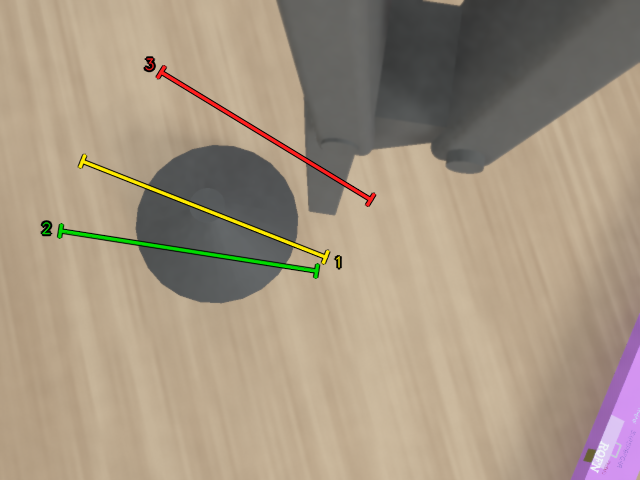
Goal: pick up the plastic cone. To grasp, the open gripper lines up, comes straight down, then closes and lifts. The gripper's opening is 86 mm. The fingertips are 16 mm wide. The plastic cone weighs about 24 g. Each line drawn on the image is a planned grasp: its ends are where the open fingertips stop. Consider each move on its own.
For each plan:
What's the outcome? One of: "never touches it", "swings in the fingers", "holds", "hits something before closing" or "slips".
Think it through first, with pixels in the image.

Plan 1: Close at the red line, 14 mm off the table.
Open fingertips: (161, 72) and (370, 199)
Way in: clear.
Between the pads: nothing. They close 9 mm to the side of it.
Answer: never touches it

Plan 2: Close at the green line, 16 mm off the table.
Open fingertips: (60, 230) and (316, 271)
Way in: clear.
The fingers overlap it by 8 mm from their tips.
They meet a corner or a slope.
That's too steep for friction to hold.
Answer: slips
